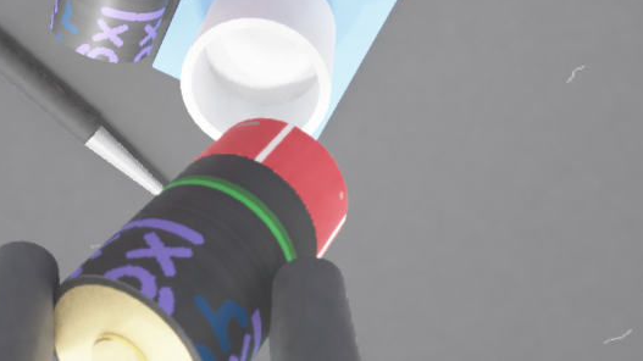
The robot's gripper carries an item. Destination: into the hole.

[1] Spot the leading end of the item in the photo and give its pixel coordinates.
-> [277, 184]

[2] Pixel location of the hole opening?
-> [254, 87]

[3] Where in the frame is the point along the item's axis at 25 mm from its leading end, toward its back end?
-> [225, 244]

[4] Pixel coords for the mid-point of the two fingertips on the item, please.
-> [165, 298]

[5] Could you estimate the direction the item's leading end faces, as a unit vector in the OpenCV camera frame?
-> [0.51, -0.33, 0.79]

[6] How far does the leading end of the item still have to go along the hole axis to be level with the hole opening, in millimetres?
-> 41.0 mm

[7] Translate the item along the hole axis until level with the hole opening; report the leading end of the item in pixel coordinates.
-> [292, 100]

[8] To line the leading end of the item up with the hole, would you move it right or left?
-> Left

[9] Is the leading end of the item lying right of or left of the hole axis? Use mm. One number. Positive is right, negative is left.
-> 10.8

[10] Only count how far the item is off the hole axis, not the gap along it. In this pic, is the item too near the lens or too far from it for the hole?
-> Too far

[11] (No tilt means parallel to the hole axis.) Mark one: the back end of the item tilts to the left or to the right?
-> left

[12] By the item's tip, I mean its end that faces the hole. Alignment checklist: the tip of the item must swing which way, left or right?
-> left

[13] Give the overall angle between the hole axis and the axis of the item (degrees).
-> 19
